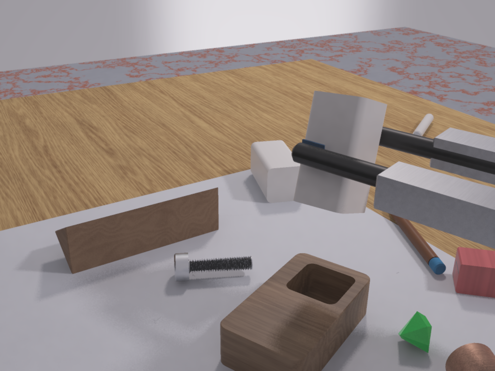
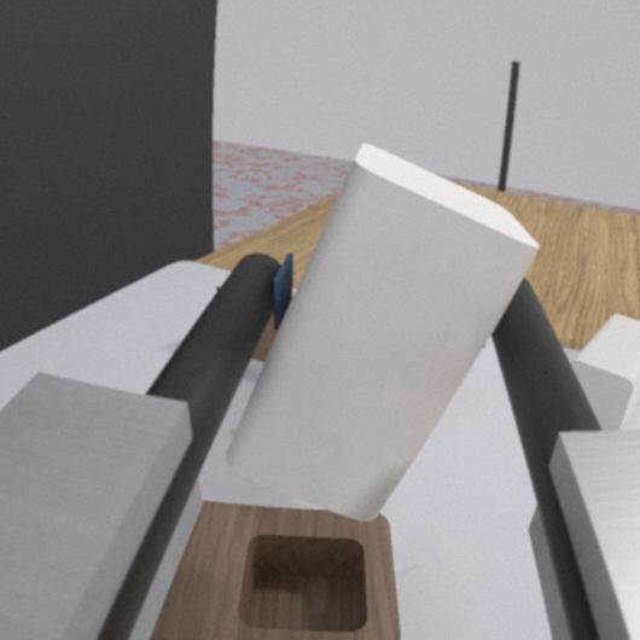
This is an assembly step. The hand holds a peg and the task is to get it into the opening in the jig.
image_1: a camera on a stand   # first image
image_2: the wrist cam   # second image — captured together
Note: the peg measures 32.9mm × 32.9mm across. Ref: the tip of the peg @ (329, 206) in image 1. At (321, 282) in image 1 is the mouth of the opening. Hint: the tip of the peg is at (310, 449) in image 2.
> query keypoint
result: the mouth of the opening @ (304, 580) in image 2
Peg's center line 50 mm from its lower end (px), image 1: (346, 120)
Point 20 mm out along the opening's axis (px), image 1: (323, 254)
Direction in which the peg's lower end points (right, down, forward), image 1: [-0.18, 0.98, 0.11]
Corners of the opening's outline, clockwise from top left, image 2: (250, 532), (363, 538), (368, 632), (235, 625)
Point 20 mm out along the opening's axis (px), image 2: (302, 537)
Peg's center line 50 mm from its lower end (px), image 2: (412, 251)
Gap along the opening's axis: 51.6 mm
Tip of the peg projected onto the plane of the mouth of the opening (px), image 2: (312, 582)
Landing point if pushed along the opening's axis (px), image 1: (323, 281)
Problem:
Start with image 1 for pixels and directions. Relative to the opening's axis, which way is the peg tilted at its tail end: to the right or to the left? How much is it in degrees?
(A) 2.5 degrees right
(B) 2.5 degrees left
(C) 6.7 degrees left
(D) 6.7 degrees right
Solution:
D
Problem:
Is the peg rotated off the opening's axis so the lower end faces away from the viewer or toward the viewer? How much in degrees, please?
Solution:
Toward, 20.0 degrees
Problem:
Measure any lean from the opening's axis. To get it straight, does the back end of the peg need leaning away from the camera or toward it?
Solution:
Toward the camera
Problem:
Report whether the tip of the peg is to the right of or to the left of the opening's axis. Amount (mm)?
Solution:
Right, 1.3 mm
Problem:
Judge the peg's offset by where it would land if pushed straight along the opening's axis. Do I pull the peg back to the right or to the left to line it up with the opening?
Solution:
left
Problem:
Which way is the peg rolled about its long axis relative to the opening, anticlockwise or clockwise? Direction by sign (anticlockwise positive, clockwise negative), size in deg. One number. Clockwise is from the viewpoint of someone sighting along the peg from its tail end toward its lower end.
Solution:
-5.3
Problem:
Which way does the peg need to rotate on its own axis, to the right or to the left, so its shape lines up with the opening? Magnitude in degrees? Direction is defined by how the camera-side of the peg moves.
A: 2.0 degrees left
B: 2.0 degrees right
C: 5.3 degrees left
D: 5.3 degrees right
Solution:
D
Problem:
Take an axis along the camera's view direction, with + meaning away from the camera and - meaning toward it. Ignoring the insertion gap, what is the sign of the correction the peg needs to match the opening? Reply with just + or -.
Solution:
-
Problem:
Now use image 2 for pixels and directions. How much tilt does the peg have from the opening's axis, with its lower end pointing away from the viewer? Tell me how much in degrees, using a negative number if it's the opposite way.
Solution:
-1.0
